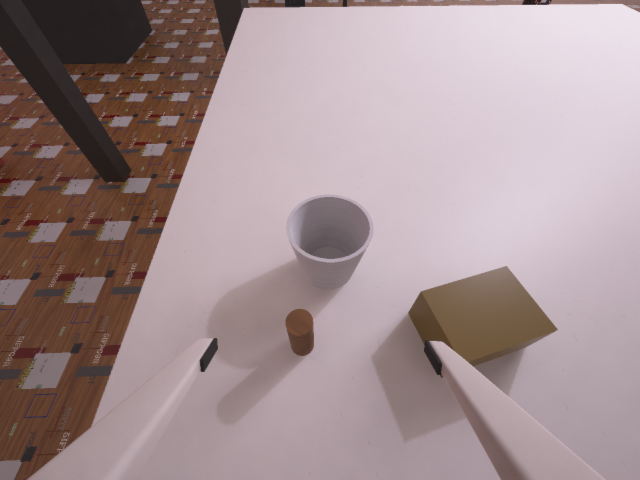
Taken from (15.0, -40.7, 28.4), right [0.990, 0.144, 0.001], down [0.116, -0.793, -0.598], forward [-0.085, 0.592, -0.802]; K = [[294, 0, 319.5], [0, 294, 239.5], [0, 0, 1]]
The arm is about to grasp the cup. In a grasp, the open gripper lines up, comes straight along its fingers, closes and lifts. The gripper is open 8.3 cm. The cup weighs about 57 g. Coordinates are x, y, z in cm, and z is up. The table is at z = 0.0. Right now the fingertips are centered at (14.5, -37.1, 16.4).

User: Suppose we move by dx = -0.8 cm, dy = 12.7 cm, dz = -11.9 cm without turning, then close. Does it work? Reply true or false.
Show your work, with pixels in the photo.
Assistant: Open fingertips: (288, 251) and (373, 251)
Their height above the table: 4.4 cm
Way in: clear.
The fingers overlap it by 4.2 cm from their tips.
Width at the pads: 6.8 cm
Once gripped, the pads press on it about 15° from head-on.
Weight: about 57 g
Center of mass: (328, 249)
The pads can hold that.
Answer: true

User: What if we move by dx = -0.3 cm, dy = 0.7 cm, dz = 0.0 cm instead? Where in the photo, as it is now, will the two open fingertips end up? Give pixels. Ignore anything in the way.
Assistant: (216, 324) and (415, 327)

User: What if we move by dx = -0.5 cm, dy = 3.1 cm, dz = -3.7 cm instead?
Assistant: (246, 308) and (393, 309)

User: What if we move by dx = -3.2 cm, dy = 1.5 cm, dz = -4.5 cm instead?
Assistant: (194, 332) and (341, 334)

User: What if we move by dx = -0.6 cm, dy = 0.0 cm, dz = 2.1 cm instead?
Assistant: (185, 321) and (424, 324)
